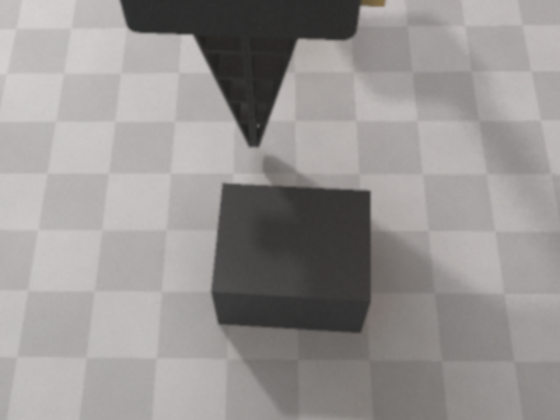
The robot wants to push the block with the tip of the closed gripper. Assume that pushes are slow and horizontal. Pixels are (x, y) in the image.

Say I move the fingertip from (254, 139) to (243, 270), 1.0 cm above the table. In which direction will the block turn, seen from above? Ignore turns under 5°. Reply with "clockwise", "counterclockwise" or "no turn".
counterclockwise
